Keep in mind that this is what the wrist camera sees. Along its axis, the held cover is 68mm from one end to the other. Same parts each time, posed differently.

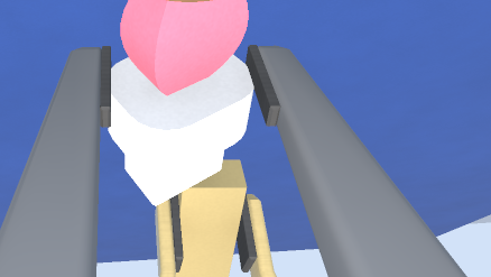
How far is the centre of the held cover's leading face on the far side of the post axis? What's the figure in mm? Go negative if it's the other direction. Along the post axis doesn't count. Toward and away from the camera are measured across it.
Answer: -2.2

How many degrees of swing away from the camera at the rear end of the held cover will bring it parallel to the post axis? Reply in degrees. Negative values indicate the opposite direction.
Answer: 0.8

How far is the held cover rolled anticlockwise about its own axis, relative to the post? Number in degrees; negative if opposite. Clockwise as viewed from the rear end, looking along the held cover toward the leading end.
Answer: 31.5

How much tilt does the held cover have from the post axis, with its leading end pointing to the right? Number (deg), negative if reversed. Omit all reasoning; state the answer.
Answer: -0.1

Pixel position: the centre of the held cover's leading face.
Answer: [172, 168]

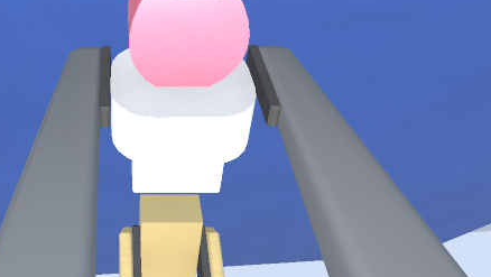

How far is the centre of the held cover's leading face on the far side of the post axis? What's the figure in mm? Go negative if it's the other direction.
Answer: 0.0

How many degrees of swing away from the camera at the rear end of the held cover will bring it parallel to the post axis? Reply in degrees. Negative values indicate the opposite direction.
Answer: 0.0

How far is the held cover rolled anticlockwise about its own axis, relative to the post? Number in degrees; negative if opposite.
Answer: 0.0

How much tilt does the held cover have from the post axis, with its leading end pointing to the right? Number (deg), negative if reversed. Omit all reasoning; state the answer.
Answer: 0.0

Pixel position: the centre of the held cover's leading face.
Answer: [173, 170]

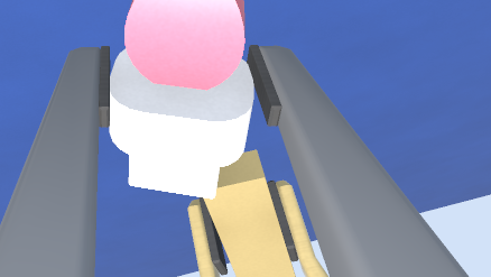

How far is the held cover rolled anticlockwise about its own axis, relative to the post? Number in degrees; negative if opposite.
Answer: -11.5

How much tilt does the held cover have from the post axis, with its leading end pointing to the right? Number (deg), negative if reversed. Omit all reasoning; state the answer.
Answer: -19.2

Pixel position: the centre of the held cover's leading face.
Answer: [173, 170]

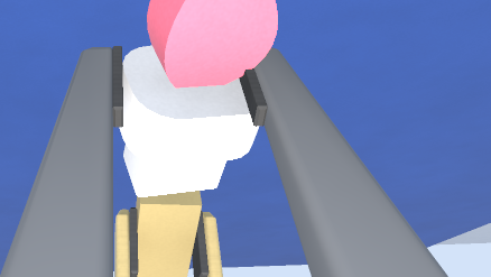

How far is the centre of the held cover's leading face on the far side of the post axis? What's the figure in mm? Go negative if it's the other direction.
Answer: -2.5

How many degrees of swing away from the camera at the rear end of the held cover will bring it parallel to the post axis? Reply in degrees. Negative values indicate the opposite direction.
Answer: -1.6

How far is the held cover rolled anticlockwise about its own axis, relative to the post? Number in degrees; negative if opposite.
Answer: 13.9

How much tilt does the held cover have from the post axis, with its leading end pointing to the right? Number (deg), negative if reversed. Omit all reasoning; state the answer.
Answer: -5.1

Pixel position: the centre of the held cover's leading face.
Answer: [169, 171]

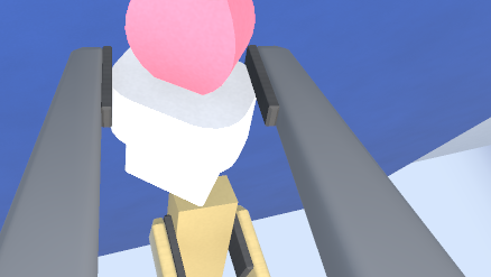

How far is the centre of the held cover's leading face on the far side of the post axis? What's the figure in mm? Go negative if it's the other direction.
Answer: -2.6

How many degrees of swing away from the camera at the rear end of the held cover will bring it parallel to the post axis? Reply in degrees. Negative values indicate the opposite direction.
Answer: -1.0

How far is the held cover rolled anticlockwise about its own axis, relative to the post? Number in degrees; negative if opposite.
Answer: -40.3

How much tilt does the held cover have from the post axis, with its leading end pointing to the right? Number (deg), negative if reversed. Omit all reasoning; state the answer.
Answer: -0.6

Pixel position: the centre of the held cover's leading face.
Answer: [173, 169]

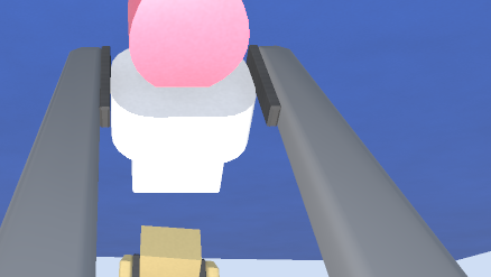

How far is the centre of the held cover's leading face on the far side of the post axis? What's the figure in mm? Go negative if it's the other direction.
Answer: 5.2

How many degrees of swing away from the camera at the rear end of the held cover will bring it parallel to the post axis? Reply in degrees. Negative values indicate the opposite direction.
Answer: -2.5

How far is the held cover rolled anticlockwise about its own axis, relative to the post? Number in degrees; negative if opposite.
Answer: 5.0

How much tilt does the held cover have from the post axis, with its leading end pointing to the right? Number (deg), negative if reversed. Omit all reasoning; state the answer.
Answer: -0.3

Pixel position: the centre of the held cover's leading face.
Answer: [173, 170]

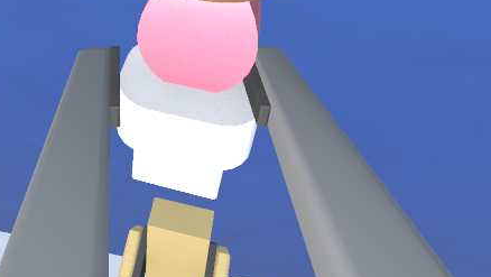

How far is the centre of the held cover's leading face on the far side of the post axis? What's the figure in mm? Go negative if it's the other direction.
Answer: 4.5

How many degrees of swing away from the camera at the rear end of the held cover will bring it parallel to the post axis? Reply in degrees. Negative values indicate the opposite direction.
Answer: 0.3

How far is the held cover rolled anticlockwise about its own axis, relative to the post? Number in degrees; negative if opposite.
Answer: 0.1

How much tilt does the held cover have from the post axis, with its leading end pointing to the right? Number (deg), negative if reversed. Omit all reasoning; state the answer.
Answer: -2.7

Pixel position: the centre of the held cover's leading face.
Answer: [177, 167]

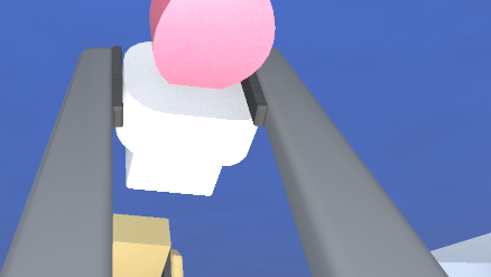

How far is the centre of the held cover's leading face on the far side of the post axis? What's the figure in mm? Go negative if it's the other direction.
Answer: -0.8

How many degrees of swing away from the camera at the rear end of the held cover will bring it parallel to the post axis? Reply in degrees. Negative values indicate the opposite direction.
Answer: 0.0

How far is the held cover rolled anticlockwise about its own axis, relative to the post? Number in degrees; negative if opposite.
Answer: 0.0

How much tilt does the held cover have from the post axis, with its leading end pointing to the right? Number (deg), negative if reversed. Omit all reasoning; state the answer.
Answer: 0.0

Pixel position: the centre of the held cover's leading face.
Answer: [167, 170]
